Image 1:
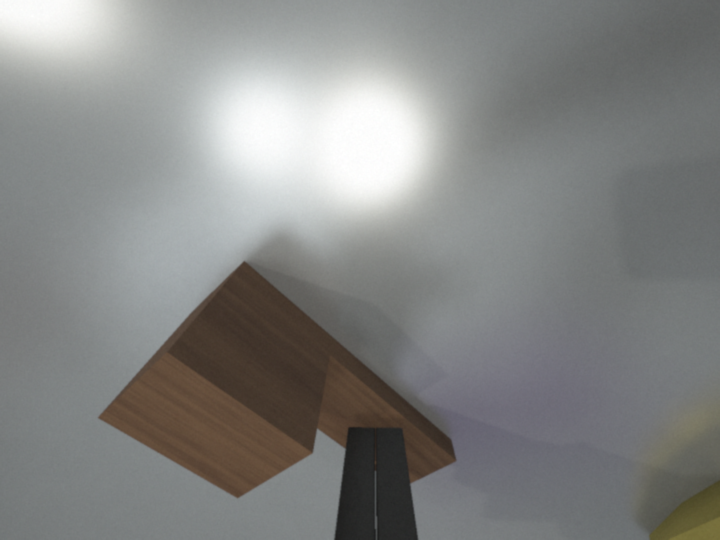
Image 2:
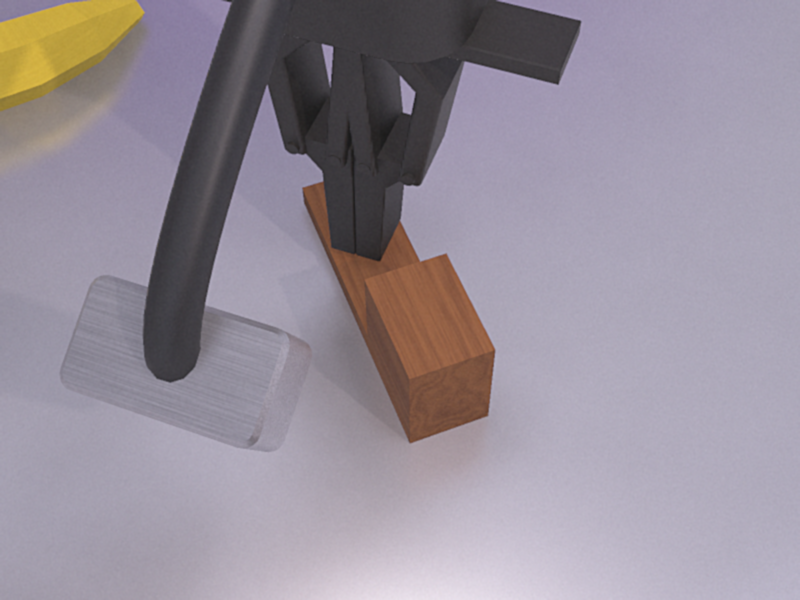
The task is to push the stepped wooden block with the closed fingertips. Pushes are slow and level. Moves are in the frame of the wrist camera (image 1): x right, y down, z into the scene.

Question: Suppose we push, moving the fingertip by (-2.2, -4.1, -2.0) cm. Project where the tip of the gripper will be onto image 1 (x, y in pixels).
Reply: (306, 346)

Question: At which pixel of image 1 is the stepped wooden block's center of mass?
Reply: (284, 385)

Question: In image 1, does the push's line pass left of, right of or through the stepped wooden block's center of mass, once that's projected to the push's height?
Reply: Right of it

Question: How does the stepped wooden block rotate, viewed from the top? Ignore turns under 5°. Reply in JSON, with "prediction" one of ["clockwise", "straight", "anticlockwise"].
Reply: {"prediction": "anticlockwise"}
